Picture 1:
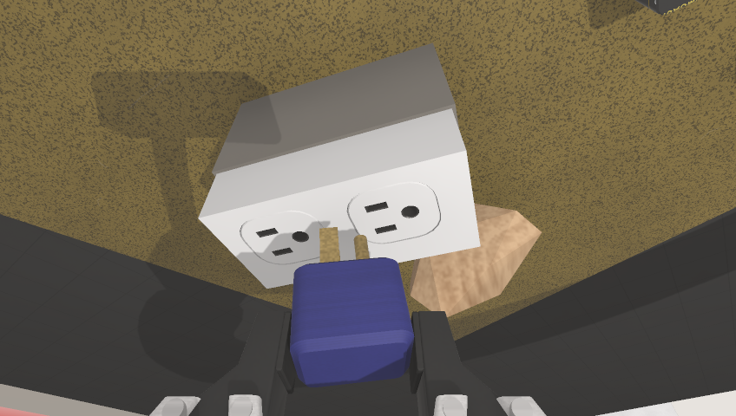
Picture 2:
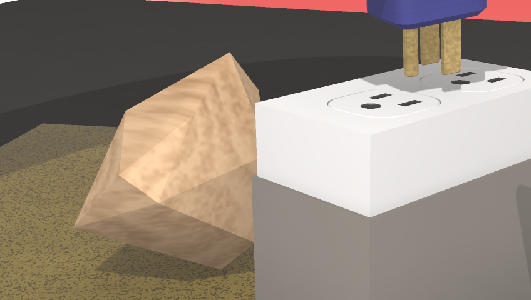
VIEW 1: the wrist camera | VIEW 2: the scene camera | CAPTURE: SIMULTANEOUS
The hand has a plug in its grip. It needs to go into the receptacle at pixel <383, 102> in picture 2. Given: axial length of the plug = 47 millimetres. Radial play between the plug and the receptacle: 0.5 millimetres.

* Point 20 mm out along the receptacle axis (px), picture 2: [384, 40]
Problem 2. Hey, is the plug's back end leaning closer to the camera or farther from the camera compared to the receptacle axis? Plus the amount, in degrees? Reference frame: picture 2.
Closer, 6°
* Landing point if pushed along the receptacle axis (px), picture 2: [426, 92]
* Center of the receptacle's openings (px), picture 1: [394, 215]
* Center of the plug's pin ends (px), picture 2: [427, 71]
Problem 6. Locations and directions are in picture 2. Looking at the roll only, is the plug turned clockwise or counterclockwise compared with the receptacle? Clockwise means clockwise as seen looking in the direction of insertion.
Clockwise
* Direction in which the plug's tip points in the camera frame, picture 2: [0.09, 0.92, 0.39]
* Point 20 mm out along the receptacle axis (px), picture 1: [398, 259]
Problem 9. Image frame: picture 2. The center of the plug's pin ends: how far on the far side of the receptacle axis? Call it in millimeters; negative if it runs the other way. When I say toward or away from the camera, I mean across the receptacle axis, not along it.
13.7
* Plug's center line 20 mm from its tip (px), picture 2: [425, 11]
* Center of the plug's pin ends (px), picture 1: [344, 239]
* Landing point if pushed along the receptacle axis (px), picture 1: [344, 225]
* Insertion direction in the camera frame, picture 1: [-0.02, -0.72, 0.70]
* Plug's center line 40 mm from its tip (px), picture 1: [352, 342]
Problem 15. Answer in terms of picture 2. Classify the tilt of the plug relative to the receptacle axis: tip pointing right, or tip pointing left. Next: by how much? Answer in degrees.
Right, 2°
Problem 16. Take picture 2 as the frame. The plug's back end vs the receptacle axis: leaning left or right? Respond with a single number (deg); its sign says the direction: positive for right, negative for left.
-2
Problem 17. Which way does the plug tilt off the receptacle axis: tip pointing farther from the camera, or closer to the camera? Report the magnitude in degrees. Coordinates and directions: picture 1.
Farther, 4°
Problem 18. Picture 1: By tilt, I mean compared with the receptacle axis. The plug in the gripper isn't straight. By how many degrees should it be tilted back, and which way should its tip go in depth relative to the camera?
4°, tip toward the camera
